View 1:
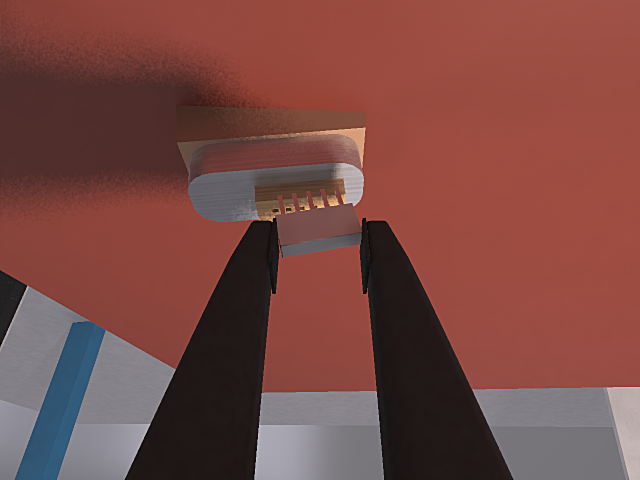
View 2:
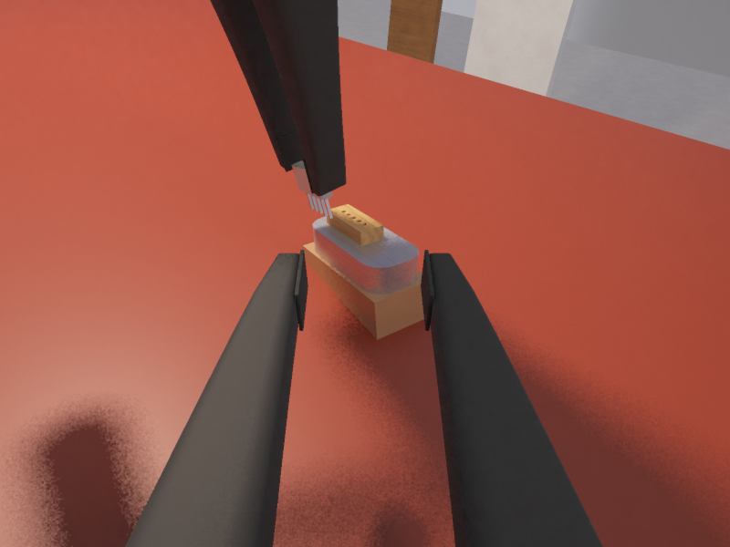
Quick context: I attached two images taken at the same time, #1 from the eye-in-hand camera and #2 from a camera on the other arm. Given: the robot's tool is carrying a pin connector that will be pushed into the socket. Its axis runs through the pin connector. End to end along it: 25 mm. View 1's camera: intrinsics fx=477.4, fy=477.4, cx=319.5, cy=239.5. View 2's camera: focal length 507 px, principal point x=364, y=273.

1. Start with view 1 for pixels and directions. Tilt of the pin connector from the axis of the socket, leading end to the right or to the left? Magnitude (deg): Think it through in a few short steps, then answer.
Leading end at x=308, y=192
20 mm back along its center line: x=318, y=233
If it were straight, that would be at x=312, y=239
The difference has a component of 6.7 px to the right
At about 3.03 px/mm, that's 6.7 / 3.03 = 2.2 mm
Its rear end leans asin(2.2 / 20) = 6° that way, so its leading end points to the left
Final answer: left, 6 degrees

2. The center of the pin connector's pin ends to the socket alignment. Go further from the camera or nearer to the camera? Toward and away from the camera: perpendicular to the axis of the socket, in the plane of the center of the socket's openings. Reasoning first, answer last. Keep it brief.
View 1: leading end at x=308, y=192, socket at x=301, y=209
View 2: leading end at x=321, y=213, socket at x=353, y=217
Let g be the gap along the axis, d the offset away from view 1's camera, and s the offset to the right in view 1
s ≈ 3.0 mm
In view 1 it looks -5.6 mm out along the axis: 0.81 g + 0.59 d - 0.01 s = -5.6
In view 2 it looks -16.6 mm across the axis (right is positive): 0.85 d - 0.53 s = -16.6
Solving: g = 6.0 mm, d = -17.7 mm
Final answer: further

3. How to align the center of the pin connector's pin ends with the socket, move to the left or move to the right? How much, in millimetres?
left, 3.0 mm

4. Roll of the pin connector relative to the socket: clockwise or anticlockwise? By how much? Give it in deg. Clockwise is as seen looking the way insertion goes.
clockwise, 1 degree

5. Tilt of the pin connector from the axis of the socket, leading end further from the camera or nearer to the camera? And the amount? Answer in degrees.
further, 9 degrees

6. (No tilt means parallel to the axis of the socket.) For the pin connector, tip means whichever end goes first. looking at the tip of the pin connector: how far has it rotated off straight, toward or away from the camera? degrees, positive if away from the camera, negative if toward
+9°
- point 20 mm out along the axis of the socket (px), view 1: x=305, y=252
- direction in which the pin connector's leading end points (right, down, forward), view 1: [-0.19, -0.73, 0.66]
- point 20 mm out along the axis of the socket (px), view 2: x=352, y=181
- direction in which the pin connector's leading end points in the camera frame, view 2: [0.21, 0.84, 0.50]
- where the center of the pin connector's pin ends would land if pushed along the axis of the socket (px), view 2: x=322, y=224
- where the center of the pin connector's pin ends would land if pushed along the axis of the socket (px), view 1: x=306, y=179
